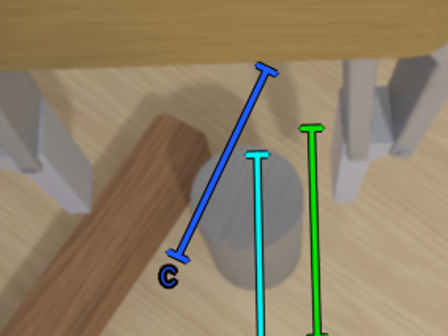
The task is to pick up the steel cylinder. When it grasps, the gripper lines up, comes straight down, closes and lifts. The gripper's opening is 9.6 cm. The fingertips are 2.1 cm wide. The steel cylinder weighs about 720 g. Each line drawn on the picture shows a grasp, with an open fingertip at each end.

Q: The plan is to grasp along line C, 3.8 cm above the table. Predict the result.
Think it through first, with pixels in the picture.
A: Open fingertips: (177, 256) and (266, 69)
Way in: clear.
The fingers overlap it by 2.4 cm from their tips.
They meet a corner or a slope.
That's too steep for friction to hold.
Answer: It slips out as the fingers close.
